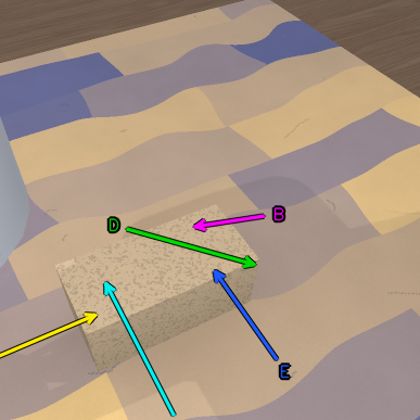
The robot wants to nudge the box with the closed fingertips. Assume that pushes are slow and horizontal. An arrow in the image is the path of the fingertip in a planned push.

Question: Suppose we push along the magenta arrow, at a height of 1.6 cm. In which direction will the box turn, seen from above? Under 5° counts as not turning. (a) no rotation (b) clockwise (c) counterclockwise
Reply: c
